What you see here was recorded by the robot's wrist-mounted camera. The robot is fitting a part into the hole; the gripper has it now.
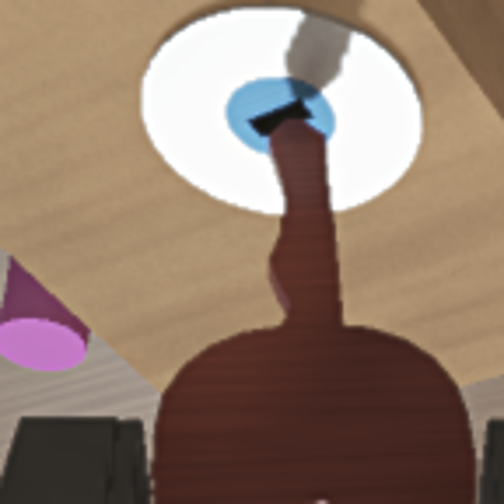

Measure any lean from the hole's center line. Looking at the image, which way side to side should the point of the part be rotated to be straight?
Right
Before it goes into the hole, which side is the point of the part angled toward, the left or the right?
It's angled toward the left.
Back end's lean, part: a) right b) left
a
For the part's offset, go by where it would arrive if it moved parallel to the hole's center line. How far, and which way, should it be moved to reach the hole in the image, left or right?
1.7 mm left
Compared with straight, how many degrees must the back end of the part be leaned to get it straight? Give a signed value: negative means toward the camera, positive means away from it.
+7°
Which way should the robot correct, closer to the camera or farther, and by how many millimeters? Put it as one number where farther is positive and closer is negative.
+1.4 mm
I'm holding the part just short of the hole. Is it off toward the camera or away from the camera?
It's off toward the camera.
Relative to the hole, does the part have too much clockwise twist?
Yes.
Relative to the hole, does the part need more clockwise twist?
No.
